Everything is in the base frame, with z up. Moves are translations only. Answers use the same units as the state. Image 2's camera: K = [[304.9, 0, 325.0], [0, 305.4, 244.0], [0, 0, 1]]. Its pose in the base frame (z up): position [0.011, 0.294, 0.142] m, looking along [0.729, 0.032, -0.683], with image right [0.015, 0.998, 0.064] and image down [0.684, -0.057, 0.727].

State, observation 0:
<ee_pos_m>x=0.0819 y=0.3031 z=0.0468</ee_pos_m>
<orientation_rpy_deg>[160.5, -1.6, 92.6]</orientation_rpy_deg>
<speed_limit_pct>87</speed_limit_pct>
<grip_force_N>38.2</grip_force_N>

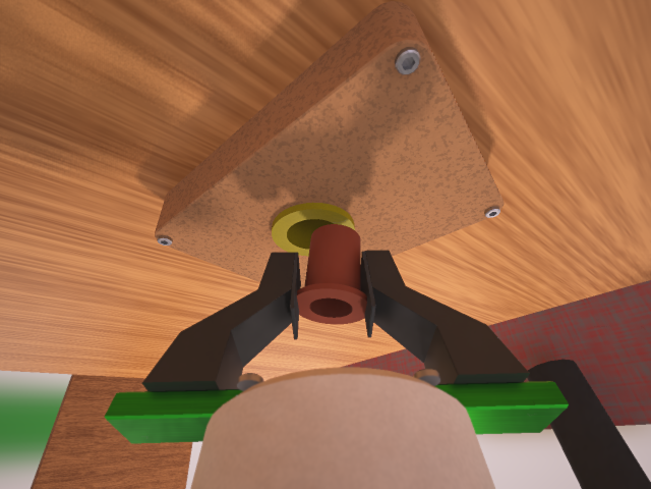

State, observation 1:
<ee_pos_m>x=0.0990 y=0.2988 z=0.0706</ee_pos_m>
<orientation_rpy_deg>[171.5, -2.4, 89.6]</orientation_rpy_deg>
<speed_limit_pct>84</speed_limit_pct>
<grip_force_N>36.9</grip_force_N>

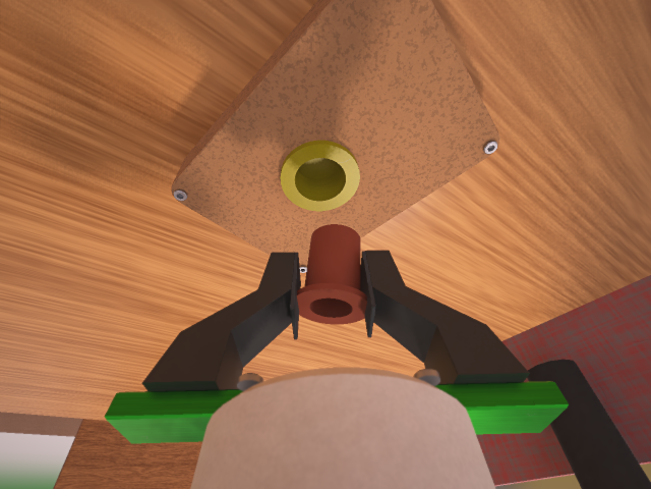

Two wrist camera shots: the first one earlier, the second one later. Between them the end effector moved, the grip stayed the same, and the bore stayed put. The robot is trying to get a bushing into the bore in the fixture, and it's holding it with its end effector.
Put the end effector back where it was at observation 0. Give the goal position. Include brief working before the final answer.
Now at x=0.0990 y=0.2988 z=0.0706
Move by x=-0.0171 y=0.0043 z=-0.0238
x: 0.0990 - 0.0171 = 0.0819
y: 0.2988 + 0.0043 = 0.3031
z: 0.0706 - 0.0238 = 0.0468
So: x=0.0819 y=0.3031 z=0.0468
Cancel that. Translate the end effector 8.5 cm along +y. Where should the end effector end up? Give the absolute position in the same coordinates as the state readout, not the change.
x=0.0990 y=0.3838 z=0.0706
